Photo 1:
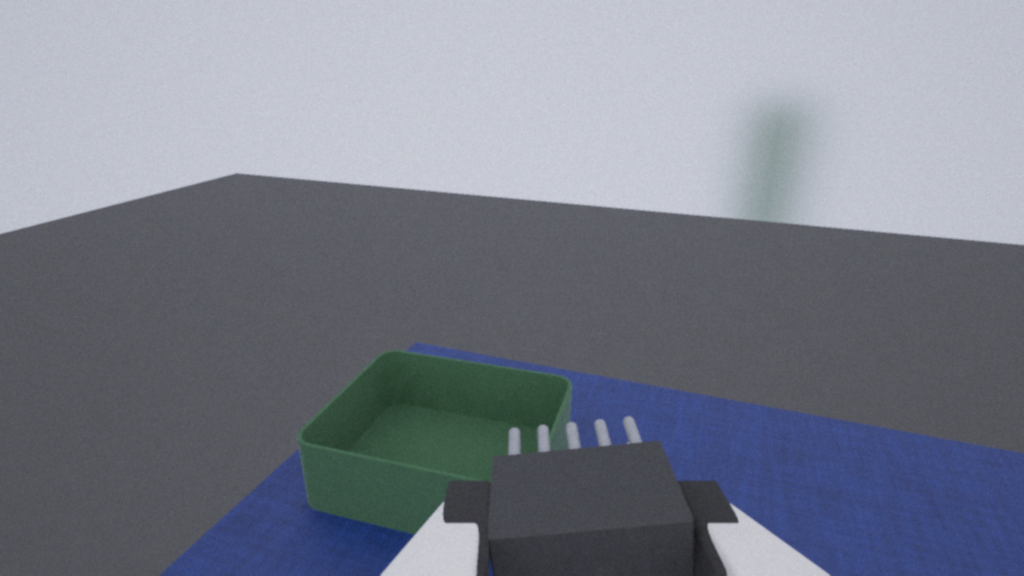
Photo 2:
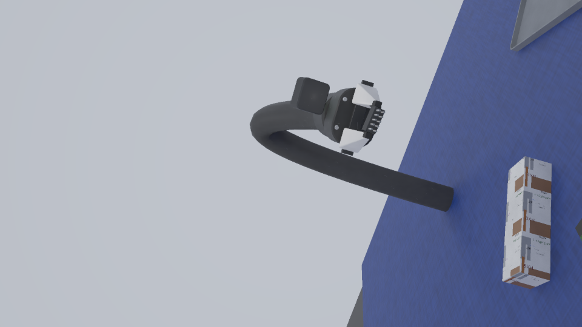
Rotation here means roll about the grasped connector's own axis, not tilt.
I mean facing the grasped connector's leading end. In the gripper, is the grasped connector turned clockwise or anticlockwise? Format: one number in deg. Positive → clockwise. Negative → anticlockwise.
6.7
